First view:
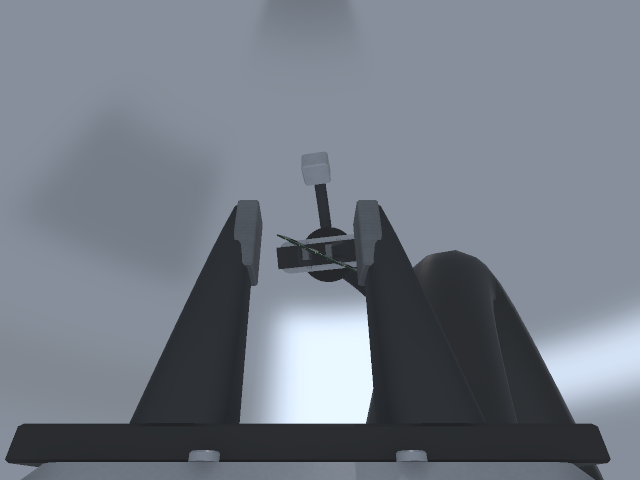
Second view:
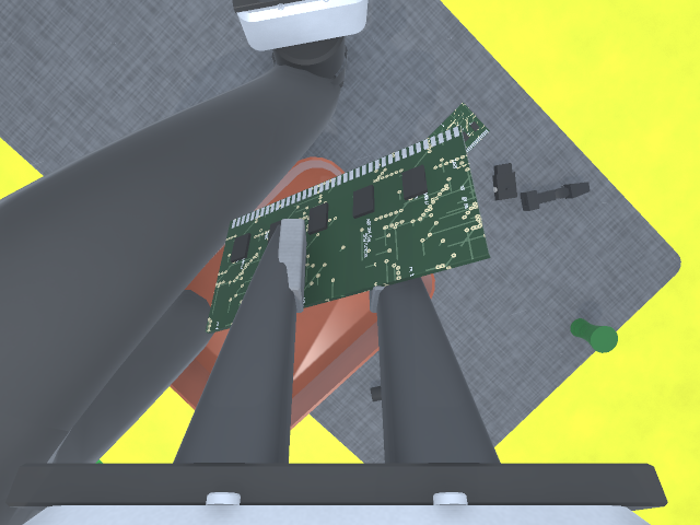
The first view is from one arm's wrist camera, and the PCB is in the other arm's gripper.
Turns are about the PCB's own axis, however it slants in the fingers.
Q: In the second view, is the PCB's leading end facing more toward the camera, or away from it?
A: away
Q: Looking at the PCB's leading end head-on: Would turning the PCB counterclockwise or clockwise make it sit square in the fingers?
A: counterclockwise
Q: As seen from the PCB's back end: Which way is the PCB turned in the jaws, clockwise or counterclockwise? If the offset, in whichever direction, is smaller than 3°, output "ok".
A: counterclockwise
